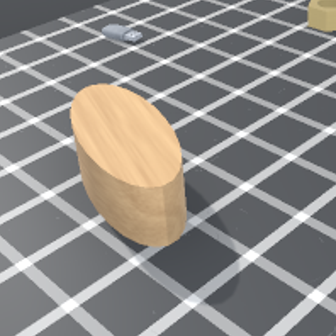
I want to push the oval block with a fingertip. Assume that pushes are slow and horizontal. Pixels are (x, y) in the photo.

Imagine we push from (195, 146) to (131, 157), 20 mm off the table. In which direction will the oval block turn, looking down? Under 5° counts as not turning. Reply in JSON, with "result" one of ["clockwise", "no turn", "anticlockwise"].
{"result": "no turn"}
